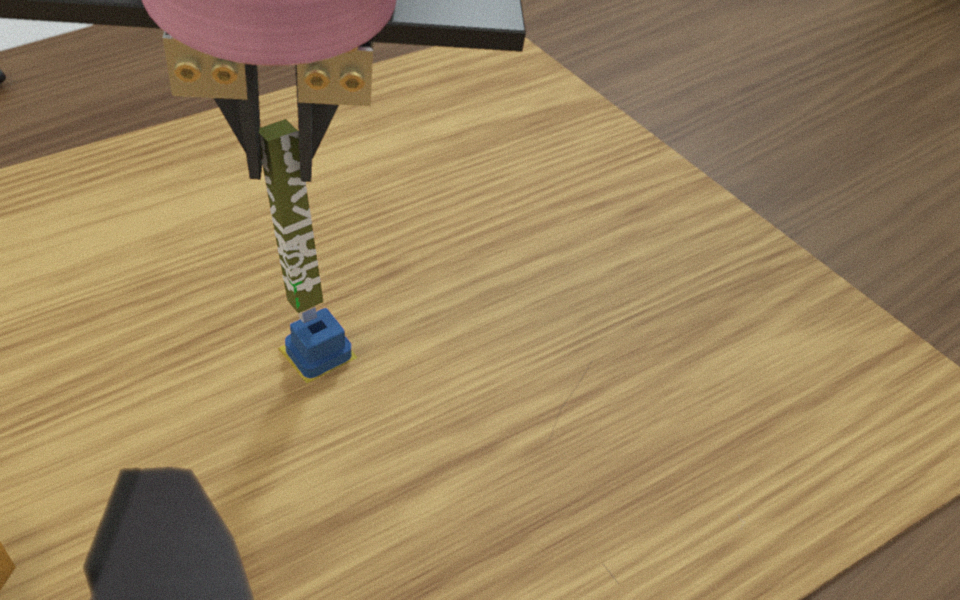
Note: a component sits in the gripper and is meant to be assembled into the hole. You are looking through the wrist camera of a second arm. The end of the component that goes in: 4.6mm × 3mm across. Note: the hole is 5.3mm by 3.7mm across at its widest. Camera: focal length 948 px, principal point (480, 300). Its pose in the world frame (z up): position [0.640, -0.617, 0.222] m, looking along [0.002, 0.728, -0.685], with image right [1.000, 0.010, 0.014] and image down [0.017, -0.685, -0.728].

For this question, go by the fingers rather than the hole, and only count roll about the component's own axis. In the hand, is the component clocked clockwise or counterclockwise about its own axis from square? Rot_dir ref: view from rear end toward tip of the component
counterclockwise

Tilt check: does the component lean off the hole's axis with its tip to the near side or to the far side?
near side

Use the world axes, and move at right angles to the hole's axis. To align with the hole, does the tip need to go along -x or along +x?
+x

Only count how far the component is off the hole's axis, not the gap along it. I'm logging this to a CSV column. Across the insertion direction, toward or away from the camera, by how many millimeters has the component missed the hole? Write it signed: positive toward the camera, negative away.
-2

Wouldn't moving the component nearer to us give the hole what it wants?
Yes

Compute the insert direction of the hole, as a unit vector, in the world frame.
[-0.08, 0.10, -0.99]

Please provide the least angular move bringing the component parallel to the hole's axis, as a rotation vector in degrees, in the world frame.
[6, 5, 0]

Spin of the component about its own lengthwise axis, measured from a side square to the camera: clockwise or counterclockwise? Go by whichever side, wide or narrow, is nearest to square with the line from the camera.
counterclockwise

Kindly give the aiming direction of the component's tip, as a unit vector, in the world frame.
[0.01, -0.01, -1.00]
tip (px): (308, 317)
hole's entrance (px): (317, 327)
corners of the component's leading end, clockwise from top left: (299, 318), (312, 312), (317, 317), (303, 323)
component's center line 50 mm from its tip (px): (286, 185)
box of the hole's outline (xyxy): [306, 319, 327, 334]
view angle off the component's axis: 47°
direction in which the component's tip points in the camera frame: [0.00, 0.74, 0.68]
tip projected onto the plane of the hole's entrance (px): (308, 323)
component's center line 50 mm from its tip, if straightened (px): (299, 199)
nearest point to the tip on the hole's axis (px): (316, 321)
